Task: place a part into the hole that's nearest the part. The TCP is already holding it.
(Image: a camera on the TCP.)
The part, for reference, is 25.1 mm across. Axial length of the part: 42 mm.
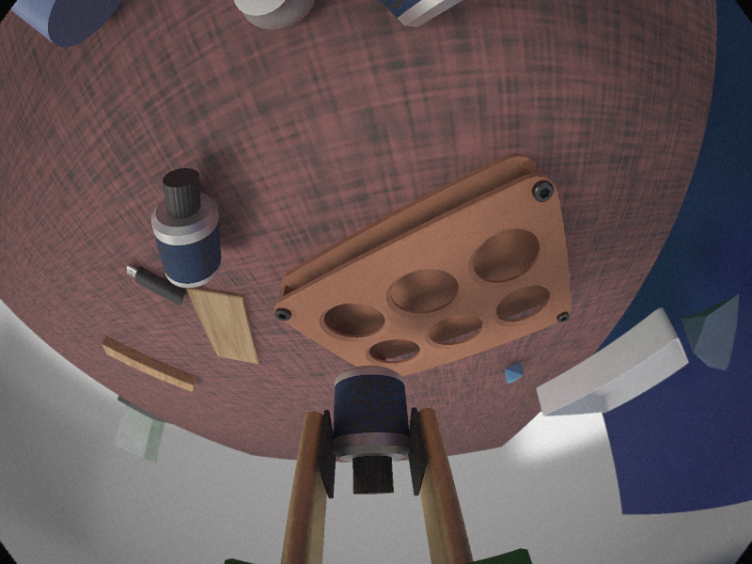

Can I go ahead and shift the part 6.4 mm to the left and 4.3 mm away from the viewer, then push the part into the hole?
Not yet. Swing the part's back end 3° away from the viewer, pivoting on its leading end. Then make that move, and slide it straight in.
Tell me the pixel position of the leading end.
[369, 378]
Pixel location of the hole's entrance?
[354, 324]
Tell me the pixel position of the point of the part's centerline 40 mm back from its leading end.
[373, 488]
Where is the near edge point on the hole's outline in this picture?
[354, 305]
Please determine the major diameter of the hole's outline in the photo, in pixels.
61 px
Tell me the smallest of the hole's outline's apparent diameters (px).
34 px
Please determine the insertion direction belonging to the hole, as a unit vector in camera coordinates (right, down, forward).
[-0.01, -0.74, 0.67]
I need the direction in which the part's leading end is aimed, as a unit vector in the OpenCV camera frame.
[-0.04, -0.71, 0.70]
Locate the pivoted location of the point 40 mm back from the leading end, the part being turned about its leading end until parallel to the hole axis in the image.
[369, 488]
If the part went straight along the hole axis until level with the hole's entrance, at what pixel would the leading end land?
[369, 319]
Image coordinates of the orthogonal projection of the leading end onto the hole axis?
[352, 382]
